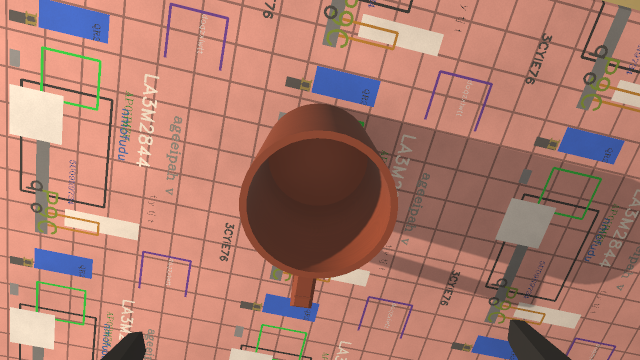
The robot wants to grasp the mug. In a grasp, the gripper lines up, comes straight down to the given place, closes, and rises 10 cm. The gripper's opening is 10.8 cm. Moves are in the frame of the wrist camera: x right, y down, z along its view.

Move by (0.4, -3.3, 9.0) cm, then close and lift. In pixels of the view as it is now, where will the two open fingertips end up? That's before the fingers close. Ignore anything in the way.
(227, 208) and (434, 202)

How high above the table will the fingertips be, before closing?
7.5 cm

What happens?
It's held firmly, and lifts cleanly.

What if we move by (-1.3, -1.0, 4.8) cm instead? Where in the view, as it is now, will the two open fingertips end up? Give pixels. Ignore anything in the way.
(163, 270) and (422, 261)

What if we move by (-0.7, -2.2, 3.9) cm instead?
(168, 246) and (443, 237)
